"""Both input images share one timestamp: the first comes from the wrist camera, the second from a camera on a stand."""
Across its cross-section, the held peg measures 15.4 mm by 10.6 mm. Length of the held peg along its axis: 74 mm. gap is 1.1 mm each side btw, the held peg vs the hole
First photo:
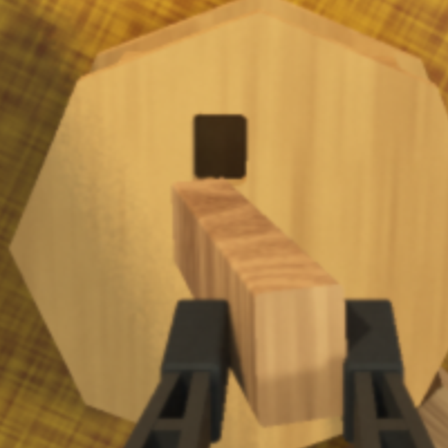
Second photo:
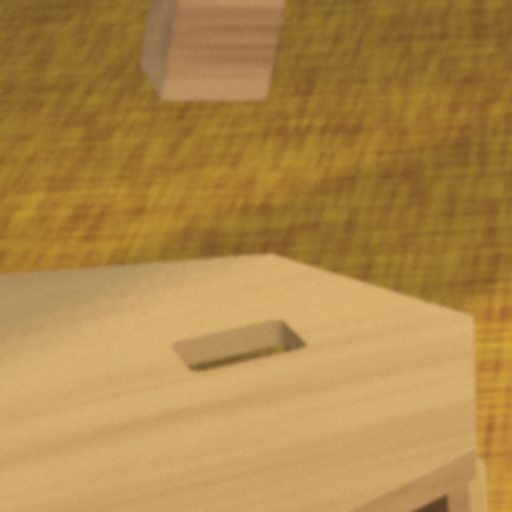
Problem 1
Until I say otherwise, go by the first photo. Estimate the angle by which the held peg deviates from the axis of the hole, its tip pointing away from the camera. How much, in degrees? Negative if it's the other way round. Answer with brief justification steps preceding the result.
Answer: Tip at x=200, y=220
50 mm back along its center line: x=256, y=295
If it were straight, that would be at x=172, y=372
The difference has a component of 78.8 px nearer to the camera
At about 6.51 px/mm, that's 78.8 / 6.51 = 12.1 mm
Its rear end leans asin(12.1 / 50) = 14° that way, so its tip points further from the camera
So: 14

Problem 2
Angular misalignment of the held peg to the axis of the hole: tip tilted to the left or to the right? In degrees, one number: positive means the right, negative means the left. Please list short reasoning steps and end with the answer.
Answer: Tip at x=200, y=220
50 mm back along its center line: x=256, y=295
If it were straight, that would be at x=172, y=372
The difference has a component of 70.3 px to the right
At about 7.18 px/mm, that's 70.3 / 7.18 = 9.8 mm
Its rear end leans asin(9.8 / 50) = 11° that way, so its tip points to the left
So: -11

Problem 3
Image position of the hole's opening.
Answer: x=219, y=149

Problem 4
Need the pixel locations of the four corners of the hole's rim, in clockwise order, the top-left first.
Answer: x=192, y=113, x=247, y=114, x=246, y=185, x=191, y=184

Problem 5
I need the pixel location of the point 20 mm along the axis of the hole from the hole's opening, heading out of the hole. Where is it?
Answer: x=214, y=182

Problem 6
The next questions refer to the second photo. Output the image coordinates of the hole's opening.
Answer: x=238, y=345

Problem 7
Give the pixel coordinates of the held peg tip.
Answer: x=203, y=81

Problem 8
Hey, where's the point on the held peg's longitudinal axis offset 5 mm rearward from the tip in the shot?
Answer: x=209, y=48

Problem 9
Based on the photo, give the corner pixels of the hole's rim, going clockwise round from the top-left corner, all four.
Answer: x=167, y=343, x=281, y=317, x=310, y=346, x=193, y=373

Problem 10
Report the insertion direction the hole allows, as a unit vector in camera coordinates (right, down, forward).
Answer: [0.11, 0.89, 0.44]

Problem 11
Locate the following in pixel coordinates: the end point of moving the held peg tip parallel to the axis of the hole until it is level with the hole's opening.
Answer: x=235, y=341

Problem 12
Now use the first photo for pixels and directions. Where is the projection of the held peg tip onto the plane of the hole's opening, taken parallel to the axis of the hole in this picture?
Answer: x=213, y=149

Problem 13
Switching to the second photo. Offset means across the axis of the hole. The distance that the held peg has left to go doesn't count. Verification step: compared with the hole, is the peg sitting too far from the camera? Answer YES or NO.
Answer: YES
